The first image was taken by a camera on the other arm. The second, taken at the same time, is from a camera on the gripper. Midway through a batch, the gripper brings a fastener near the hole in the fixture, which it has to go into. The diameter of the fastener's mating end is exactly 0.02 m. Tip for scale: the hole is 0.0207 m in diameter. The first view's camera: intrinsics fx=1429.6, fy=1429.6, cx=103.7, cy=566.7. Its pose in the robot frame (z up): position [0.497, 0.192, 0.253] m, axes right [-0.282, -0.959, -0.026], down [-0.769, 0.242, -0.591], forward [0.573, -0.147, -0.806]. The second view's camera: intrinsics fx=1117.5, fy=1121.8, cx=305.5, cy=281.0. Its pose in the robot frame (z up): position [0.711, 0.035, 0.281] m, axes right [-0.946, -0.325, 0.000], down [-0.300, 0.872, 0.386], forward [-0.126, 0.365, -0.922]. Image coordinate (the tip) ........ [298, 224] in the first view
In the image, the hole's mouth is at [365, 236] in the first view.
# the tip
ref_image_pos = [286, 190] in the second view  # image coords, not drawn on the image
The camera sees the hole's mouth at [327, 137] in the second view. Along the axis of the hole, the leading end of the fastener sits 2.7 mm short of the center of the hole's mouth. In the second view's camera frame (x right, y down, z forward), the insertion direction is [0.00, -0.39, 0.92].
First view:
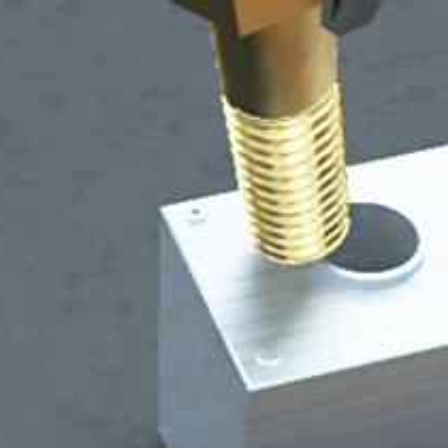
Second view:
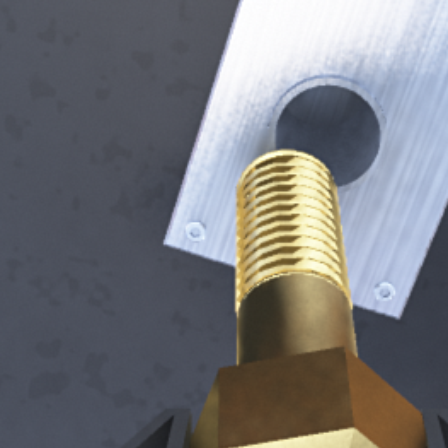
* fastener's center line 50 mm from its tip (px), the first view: [272, 26]
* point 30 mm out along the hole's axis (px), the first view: [386, 102]
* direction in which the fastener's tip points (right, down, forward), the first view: [0.21, 0.41, 0.89]
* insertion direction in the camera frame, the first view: [0.03, 0.59, 0.81]
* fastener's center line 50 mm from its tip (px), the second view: [297, 361]
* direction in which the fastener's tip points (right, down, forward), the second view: [-0.05, -0.61, 0.79]
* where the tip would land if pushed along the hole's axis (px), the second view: [286, 186]
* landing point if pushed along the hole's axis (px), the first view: [297, 235]

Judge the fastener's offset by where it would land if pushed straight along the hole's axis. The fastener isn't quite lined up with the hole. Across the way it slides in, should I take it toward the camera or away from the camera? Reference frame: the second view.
toward

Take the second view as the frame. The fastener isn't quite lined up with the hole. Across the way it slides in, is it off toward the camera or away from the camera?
away

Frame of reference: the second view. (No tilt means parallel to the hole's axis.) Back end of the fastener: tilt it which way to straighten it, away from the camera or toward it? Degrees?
Toward the camera, 15°

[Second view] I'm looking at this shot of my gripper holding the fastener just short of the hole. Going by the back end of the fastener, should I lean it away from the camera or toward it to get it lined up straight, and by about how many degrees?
Toward the camera, 15°
